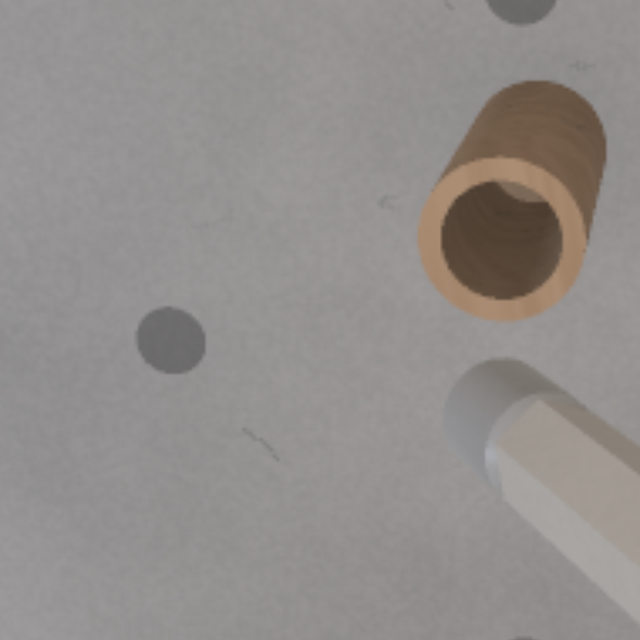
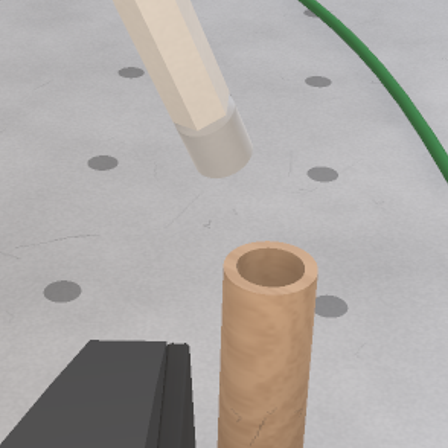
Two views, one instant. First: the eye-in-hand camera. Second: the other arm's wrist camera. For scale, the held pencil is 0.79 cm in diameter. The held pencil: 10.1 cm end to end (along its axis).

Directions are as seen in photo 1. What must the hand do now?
Tilt the held pencil's back end 25 deg left and 10 deg farther from the camera, pivoting on its leading end. Move the held pencil 0.0033 m left and 0.0080 m closer to the camera. Then slide it straight in.
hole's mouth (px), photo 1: (501, 240)
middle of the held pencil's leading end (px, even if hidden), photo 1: (492, 409)
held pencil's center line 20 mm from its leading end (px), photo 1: (612, 508)
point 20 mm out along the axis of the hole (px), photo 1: (470, 319)
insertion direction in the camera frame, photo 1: [0.05, -0.33, 0.94]
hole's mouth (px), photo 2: (270, 267)
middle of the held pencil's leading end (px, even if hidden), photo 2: (225, 159)
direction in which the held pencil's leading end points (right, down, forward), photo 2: [0.30, 0.64, 0.71]
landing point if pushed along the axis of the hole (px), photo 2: (223, 240)
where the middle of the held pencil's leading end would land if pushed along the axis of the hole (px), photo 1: (509, 354)
